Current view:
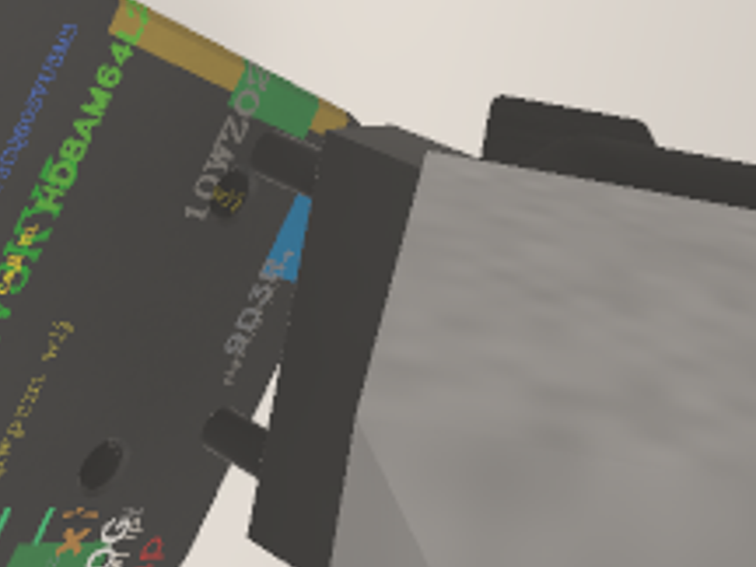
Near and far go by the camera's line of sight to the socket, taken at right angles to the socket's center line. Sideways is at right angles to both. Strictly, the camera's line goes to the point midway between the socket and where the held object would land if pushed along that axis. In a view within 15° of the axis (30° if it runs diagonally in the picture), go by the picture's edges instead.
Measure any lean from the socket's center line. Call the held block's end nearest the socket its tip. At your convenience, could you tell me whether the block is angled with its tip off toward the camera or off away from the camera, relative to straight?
Away
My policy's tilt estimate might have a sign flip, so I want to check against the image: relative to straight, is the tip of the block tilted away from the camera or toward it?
The tip is tilted away from the camera.
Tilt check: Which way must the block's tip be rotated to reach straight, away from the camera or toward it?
The tip must be rotated 4.0° toward the camera.
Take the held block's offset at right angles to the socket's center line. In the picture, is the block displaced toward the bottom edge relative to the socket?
No
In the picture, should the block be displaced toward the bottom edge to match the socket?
Yes
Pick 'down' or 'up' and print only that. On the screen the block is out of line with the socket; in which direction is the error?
up
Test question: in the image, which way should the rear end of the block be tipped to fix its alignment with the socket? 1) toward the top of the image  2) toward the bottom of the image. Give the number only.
2
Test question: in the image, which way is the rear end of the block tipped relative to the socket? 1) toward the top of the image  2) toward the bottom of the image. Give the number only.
1
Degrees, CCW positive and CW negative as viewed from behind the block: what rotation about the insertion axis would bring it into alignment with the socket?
-19.7°
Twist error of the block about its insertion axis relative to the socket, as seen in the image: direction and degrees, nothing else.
counterclockwise 19.7°
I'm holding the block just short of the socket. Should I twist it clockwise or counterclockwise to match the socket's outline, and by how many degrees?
Clockwise, 19.7 degrees.
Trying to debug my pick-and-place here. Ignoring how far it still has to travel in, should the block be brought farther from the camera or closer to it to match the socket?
Closer
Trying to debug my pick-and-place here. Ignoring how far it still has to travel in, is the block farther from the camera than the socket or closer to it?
Farther
